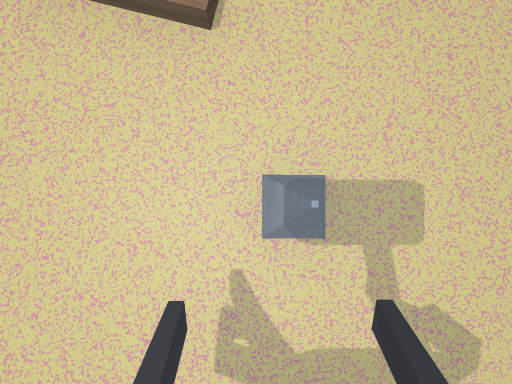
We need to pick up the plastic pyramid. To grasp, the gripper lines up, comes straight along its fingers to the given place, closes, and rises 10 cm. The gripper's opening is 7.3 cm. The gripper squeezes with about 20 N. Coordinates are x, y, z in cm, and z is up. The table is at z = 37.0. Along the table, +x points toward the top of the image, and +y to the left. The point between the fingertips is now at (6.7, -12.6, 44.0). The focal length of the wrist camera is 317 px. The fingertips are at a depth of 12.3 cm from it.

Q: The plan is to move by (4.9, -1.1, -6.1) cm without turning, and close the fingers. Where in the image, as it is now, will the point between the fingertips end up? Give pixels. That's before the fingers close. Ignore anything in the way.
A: (290, 196)

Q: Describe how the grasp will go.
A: It's held firmly, and lifts cleanly.
